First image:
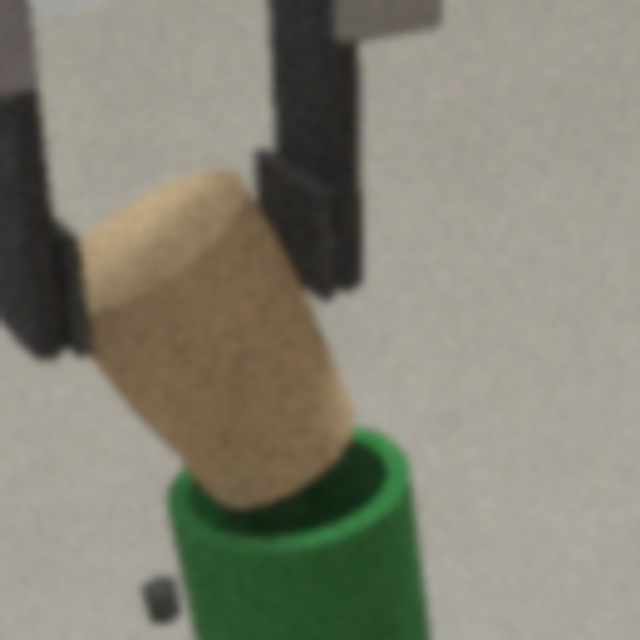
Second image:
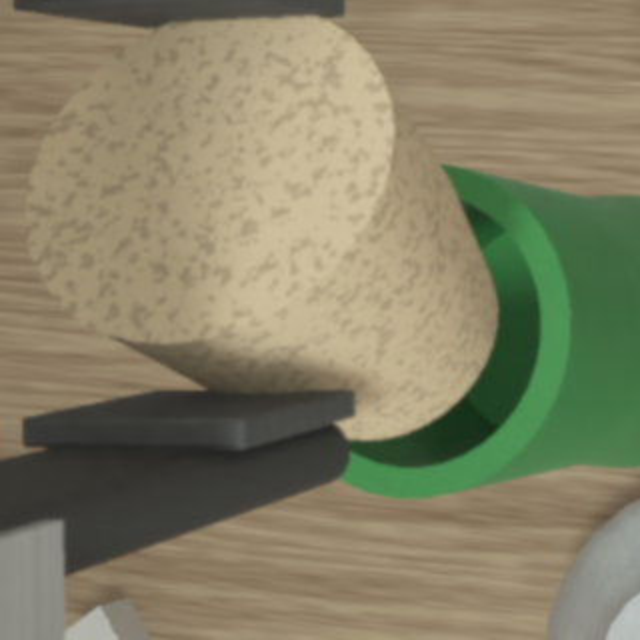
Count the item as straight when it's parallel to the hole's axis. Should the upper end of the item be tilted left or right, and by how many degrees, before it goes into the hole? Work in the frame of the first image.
Right, 21 degrees
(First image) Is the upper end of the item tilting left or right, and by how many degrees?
Left, 21 degrees
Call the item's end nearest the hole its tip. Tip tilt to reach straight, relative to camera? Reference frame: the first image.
3° toward the camera.
